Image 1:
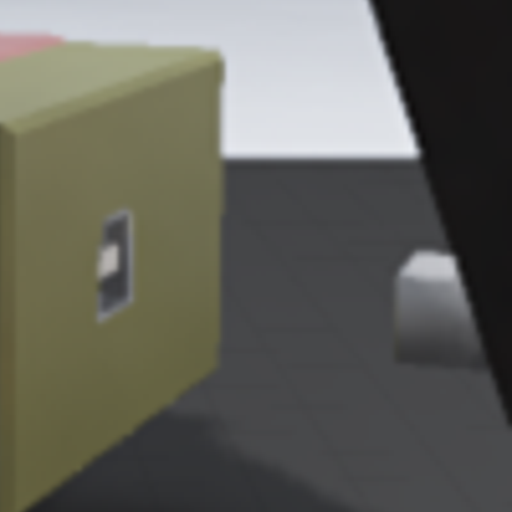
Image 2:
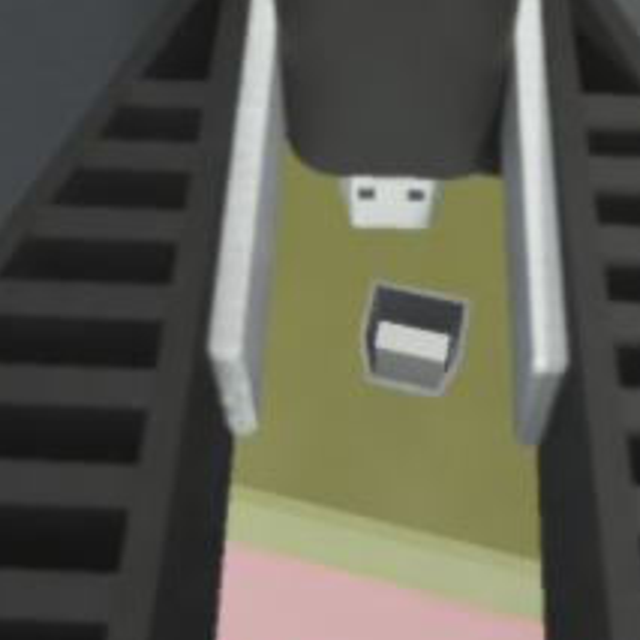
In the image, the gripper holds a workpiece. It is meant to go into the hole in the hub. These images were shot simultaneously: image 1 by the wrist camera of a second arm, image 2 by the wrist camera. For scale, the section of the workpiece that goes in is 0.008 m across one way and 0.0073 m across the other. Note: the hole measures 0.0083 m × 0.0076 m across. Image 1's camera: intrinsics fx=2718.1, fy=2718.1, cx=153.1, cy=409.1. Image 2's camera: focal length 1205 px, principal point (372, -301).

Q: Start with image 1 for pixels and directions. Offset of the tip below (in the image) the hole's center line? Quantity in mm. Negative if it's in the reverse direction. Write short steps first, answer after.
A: Tip at (405, 304), hole at (115, 262)
Gap along the axis ≈ 25.3 mm
Pushed straight in, it lands at (120, 283)
Its miss has a component of 20.4 px down in the image
Scale that way ≈ 11.56 px/mm
Offset = 20.4 / 11.56 = 1.8 mm
=> 1.8

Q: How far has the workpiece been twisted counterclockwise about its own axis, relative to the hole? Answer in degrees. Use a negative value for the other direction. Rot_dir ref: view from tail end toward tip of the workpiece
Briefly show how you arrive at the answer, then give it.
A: Across its tip, its midline runs from (404, 264) to (406, 345)
Matched to the hole, that would run from (406, 262) to (404, 347)
So it's rolled about 11° counterclockwise
=> 11

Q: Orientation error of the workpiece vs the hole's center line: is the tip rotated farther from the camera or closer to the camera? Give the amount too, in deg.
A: farther, 3 deg

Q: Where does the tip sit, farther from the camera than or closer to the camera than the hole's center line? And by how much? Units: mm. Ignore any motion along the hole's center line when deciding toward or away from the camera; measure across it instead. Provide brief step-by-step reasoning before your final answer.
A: Image 1: tip at (405, 304), hole at (115, 262)
Image 2: tip at (391, 181), hole at (412, 337)
Let g be the gap along the axis, d the offset away from image 1's camera, and s the offset downward in image 1
s ≈ 1.8 mm
In image 1 it looks 24.6 mm out along the axis: 0.95 g + 0.31 d = 24.6
In image 2 it looks -0.8 mm across the axis (right is positive): -0.9 d + 0.45 s = -0.8
Solving: g = 25.3 mm, d = 1.8 mm
=> farther, 1.8 mm
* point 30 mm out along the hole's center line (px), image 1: (458, 287)
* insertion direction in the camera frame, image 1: [-0.95, -0.08, 0.29]
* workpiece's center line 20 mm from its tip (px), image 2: (394, 42)
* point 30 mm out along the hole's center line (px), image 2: (402, 181)
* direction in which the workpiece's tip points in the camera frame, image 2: [0.00, 0.73, 0.68]
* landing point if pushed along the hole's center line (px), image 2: (401, 310)

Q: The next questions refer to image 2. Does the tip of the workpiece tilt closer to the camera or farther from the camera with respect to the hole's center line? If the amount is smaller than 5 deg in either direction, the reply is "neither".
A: neither
